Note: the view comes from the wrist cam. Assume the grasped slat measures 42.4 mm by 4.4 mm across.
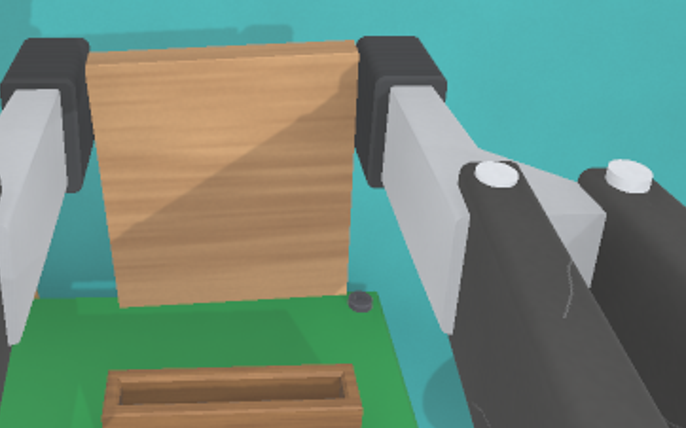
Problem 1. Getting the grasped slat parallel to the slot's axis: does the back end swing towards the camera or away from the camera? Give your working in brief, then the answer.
If it were straight, the grasped slat would be seen about 49° from end-on
It's seen about 43° from end-on
Its back end leans 49 - 43 = 6° towards the camera, so its leading end points away from the camera
So: Away

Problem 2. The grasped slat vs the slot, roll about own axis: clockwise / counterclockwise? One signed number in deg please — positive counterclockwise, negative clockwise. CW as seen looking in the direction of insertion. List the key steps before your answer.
Across its leading end, its midline runs from (120, 299) to (344, 286)
Matched to the slot, that would run from (120, 299) to (344, 286)
So it's rolled about 0°
So: 0

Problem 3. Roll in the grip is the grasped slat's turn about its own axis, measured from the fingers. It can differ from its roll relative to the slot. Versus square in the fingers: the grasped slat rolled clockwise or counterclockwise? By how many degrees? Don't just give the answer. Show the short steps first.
Across its leading end, its midline runs from (120, 299) to (344, 286)
Square in the fingers, that would run from (120, 299) to (344, 286)
So it's rolled about 0°
So: 0°

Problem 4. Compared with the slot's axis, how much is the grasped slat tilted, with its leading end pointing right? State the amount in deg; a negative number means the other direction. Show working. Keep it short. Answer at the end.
Leading end at (233, 292)
50 mm back along its center line: (222, 67)
If it were straight, that would be at (236, 51)
The difference has a component of 13.1 px left
At about 6.18 px/mm, that's 13.1 / 6.18 = 2.1 mm
Its back end leans asin(2.1 / 50) = 2° that way, so its leading end points right
So: 2

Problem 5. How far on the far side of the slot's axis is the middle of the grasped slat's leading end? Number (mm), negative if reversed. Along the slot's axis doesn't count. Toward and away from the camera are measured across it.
3.7

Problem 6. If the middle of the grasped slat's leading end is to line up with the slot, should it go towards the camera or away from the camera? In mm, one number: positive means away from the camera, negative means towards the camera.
-3.7
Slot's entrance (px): (232, 387)
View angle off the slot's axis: 43°

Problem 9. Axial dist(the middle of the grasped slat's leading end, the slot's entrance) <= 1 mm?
No
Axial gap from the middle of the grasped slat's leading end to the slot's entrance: 19.9 mm
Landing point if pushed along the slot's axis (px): (232, 372)
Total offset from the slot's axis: 3.7 mm
